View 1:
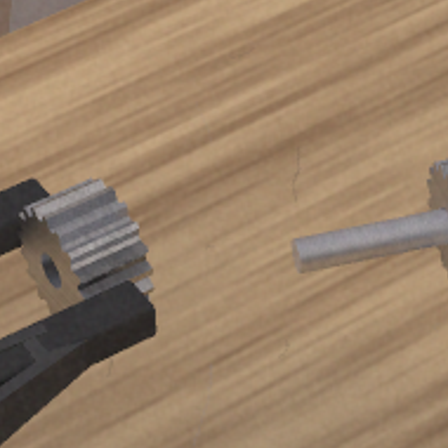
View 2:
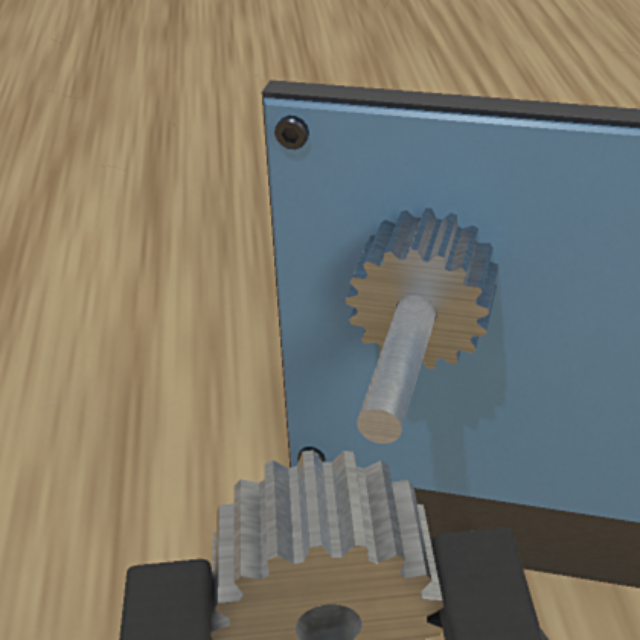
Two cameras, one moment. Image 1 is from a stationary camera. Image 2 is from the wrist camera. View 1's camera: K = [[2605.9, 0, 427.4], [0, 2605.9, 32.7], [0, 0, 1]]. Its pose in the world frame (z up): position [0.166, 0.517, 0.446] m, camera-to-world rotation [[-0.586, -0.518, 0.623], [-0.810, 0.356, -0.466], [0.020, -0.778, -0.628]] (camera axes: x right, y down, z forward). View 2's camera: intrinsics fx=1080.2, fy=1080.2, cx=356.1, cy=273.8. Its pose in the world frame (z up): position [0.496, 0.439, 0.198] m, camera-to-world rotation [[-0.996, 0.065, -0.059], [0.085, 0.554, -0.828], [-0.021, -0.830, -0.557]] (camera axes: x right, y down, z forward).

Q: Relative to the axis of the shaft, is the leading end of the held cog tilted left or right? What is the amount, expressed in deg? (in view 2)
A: Left, 17.9°
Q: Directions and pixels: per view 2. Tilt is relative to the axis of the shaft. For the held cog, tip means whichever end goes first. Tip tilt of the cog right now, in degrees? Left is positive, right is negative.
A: +17.9°
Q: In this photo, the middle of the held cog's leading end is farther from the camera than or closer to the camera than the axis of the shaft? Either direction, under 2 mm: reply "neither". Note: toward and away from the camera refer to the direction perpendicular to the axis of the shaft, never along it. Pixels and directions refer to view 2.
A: Closer
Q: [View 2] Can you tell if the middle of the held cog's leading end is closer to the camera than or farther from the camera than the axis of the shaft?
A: Closer
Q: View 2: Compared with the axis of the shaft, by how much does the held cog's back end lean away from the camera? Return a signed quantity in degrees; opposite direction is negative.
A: -5.5
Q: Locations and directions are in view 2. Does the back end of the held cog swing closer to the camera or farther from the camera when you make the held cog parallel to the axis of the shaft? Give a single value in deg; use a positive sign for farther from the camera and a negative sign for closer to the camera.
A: 5.5
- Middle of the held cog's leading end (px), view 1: (118, 240)
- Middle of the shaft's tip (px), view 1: (296, 256)
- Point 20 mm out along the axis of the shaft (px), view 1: (199, 276)
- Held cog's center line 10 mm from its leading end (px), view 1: (73, 261)
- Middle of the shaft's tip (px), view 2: (379, 426)
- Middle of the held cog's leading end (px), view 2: (320, 529)
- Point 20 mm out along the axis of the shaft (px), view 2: (349, 518)
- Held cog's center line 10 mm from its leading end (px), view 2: (325, 592)
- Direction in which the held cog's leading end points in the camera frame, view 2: [-0.09, -0.54, 0.83]
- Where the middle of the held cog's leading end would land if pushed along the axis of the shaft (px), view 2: (380, 355)
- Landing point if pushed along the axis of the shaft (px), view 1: (295, 205)
